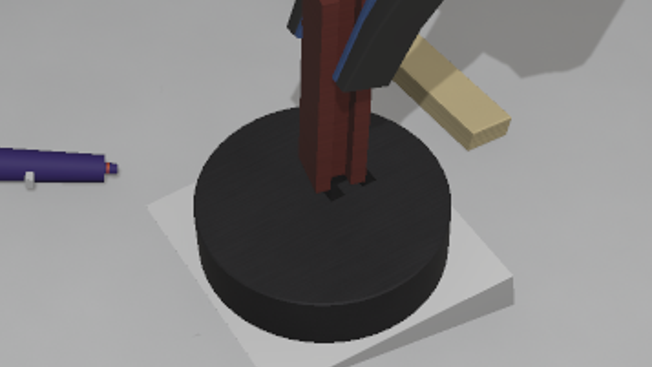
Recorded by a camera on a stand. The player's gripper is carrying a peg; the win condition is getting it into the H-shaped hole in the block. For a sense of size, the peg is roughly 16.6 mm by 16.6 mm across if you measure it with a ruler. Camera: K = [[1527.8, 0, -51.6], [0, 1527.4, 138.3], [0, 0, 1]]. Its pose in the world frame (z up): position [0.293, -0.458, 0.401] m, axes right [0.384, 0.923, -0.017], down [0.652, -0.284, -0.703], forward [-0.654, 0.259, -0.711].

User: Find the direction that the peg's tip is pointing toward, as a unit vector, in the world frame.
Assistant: [0.01, 0.14, -0.99]

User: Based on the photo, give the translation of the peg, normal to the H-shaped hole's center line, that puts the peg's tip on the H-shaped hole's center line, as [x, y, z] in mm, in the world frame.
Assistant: [1.8, 1.8, 0.4]

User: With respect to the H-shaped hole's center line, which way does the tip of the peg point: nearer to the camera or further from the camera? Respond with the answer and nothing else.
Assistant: nearer

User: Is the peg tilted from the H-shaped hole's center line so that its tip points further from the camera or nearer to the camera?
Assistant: nearer

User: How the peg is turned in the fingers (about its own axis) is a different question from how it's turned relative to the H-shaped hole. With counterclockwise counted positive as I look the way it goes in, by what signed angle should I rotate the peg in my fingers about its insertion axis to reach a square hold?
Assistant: 12°

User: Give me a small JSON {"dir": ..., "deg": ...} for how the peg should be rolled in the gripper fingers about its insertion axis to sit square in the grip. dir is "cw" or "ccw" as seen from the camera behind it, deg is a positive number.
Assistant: {"dir": "ccw", "deg": 12}

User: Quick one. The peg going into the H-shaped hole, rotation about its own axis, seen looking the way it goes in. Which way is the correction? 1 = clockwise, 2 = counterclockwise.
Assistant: 2

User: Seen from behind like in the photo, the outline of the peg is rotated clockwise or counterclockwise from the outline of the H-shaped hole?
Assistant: clockwise

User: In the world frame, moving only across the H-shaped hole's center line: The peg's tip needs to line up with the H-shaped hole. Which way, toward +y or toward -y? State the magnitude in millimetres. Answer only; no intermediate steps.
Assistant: +y, 1.8 mm

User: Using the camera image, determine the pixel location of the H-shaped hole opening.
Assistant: [339, 173]

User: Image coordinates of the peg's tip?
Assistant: [331, 168]

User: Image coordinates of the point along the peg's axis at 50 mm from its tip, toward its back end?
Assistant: [336, 62]

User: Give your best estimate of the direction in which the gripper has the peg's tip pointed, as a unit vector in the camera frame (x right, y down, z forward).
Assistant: [0.15, 0.66, 0.73]

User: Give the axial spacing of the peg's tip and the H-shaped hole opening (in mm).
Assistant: 1.8 mm

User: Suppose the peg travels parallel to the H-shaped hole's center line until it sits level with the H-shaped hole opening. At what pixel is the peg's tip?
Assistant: [331, 172]
